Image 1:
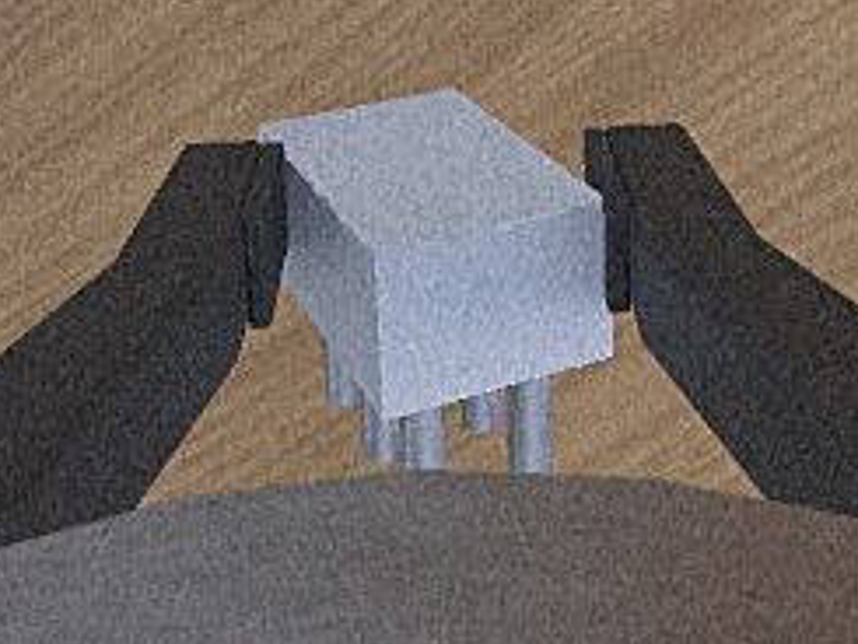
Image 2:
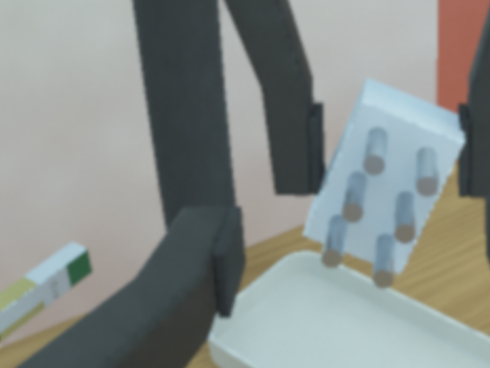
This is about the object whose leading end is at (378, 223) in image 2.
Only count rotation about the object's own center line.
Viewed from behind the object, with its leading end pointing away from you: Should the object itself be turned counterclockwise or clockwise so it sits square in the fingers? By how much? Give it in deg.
clockwise, 23°
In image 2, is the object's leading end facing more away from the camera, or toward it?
toward
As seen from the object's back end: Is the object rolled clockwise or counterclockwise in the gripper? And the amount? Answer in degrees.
counterclockwise, 23°
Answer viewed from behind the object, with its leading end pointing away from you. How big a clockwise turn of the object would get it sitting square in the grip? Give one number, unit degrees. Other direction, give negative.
23
